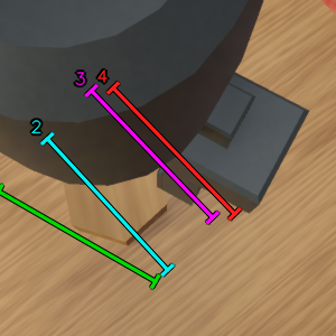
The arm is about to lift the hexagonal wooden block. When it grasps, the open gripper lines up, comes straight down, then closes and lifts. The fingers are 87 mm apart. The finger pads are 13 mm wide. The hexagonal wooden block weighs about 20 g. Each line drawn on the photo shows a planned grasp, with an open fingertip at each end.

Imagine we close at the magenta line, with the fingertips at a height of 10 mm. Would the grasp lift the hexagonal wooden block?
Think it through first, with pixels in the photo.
Open fingertips: (91, 90) and (212, 217)
Way in: clear.
The fingers overlap it by 10 mm from their tips.
They only catch its edge, so the first finger pushes it aside.
Answer: No.
